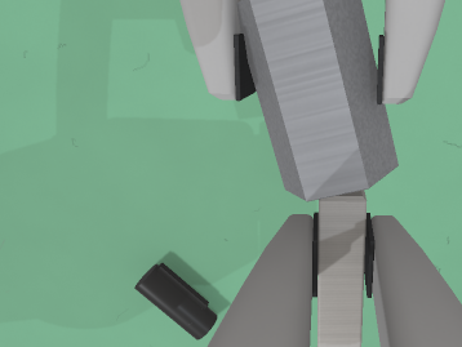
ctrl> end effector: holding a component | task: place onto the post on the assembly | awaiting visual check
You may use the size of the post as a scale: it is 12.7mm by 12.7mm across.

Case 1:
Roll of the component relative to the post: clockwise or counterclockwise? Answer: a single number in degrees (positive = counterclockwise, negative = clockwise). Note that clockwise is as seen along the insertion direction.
-5
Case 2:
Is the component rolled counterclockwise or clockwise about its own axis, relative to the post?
clockwise
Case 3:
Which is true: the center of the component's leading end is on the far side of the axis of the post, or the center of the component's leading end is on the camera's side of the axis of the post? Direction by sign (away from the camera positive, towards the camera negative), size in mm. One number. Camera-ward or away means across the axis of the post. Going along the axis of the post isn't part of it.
-3.8
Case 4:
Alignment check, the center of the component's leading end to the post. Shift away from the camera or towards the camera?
away
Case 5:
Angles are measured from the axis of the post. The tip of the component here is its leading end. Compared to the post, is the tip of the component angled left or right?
Right.
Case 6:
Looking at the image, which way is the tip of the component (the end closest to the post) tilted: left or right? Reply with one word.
right
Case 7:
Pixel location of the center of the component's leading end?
(341, 178)
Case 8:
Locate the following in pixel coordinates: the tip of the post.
(342, 189)
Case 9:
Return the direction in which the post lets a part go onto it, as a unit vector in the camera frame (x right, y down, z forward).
[-0.01, 0.96, 0.27]
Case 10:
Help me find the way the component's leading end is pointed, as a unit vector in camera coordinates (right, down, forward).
[0.25, 0.93, 0.26]
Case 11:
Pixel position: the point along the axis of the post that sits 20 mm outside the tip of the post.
(343, 117)
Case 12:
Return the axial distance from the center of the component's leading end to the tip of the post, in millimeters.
4.3 mm
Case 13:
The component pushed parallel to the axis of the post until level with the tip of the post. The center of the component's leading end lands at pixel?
(340, 194)
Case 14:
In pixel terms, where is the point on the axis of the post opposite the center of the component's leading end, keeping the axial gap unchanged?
(342, 174)
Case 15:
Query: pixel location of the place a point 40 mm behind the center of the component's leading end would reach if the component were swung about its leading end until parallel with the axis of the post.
(344, 20)
